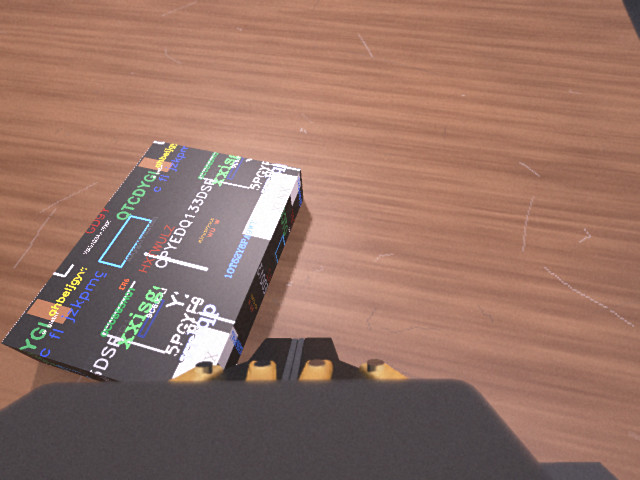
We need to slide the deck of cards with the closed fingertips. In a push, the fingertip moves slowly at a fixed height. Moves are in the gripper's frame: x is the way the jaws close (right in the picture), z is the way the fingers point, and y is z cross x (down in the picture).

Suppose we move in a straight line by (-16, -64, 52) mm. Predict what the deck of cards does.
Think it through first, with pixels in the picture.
The push goes from (298, 353) to (269, 174).
In the picture, it goes mostly up.
The center of mass is at (180, 257).
The push's line passes right of the center of mass.
Pushing up, right of the center of mass, turns it counterclockwise.
Answer: It slides, and turns counterclockwise by about 15° (seen from above).

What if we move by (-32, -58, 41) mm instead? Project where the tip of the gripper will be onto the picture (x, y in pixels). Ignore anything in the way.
(228, 187)

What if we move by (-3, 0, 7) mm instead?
(290, 346)
